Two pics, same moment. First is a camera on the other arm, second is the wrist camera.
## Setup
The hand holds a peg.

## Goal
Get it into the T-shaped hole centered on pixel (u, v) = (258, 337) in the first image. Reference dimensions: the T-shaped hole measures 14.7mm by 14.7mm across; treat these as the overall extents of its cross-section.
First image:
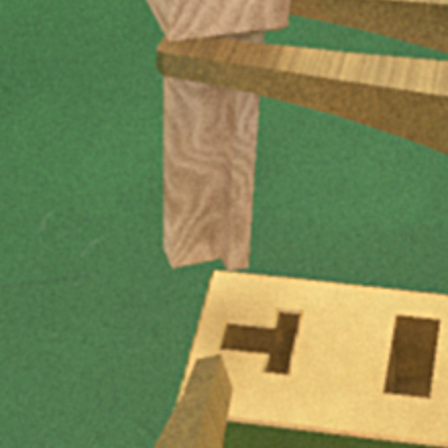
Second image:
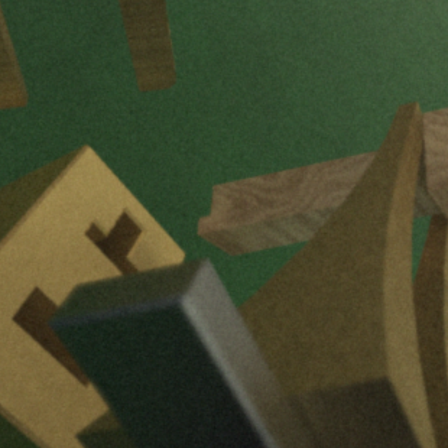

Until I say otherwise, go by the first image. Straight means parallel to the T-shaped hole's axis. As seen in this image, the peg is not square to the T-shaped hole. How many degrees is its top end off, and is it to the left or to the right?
10 degrees, to the right
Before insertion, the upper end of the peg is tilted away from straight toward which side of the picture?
Right
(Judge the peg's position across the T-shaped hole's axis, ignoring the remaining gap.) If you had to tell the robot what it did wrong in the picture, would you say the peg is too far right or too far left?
I'd say it's too far left.
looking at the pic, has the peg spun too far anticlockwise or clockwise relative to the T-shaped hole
anticlockwise
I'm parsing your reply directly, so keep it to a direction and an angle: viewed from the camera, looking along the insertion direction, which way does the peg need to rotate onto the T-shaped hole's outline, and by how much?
clockwise 31°
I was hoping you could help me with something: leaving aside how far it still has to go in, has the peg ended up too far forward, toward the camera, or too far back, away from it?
back
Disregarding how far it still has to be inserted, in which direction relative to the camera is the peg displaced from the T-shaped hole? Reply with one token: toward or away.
away
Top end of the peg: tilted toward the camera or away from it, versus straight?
Away
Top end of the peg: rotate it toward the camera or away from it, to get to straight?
Toward
